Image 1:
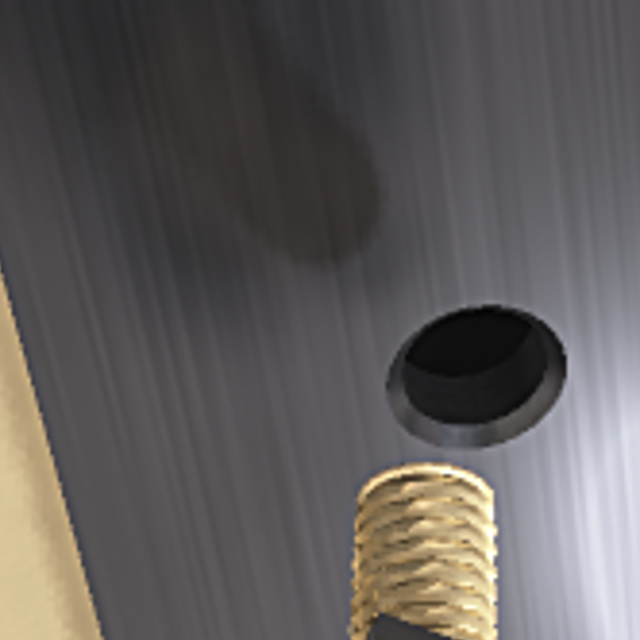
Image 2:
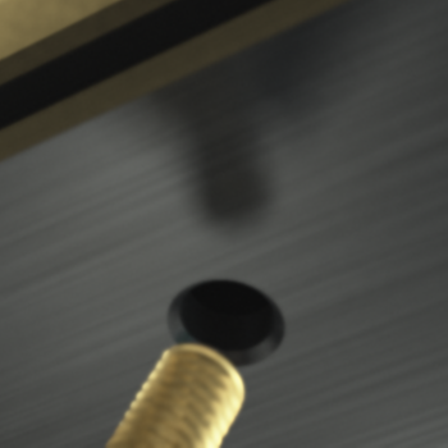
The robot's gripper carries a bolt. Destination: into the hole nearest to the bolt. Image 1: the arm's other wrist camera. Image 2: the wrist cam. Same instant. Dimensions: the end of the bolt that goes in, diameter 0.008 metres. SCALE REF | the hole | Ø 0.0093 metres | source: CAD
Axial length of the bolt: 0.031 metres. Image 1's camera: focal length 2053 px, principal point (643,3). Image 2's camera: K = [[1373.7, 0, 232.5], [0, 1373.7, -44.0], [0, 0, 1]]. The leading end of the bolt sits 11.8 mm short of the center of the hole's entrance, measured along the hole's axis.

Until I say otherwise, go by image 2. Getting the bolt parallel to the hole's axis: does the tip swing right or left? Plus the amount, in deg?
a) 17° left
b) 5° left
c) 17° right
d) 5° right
a
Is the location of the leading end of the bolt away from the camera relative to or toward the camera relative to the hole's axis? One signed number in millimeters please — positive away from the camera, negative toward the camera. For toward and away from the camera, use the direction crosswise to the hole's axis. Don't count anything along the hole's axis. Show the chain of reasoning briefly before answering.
Image 2: tip at (204,377), hole at (225,324)
Image 1: tip at (425,498), hole at (477,379)
Let g be the gap along the axis, d the offset away from image 2's camera, and s the offset to the right in image 2
s ≈ -1.2 mm
In image 2 it looks 4.7 mm out along the axis: 0.7 g + 0.71 d = 4.7
In image 1 it looks -4.5 mm across the axis (right is positive): 0.73 d + 0.69 s = -4.5
Solving: g = 11.8 mm, d = -5.0 mm
Final answer: -5.0
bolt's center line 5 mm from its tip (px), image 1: (424,577)
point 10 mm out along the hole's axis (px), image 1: (504,488)
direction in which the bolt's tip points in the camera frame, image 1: [-0.06, -0.70, 0.71]
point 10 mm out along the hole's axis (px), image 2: (213,404)
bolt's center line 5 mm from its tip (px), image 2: (179,418)
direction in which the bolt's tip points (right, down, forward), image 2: [0.40, -0.43, 0.81]
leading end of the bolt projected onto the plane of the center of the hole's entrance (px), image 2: (219,283)
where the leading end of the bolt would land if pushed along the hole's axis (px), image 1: (399,366)
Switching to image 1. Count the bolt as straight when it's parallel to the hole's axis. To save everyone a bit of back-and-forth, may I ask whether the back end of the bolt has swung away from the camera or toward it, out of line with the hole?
Away
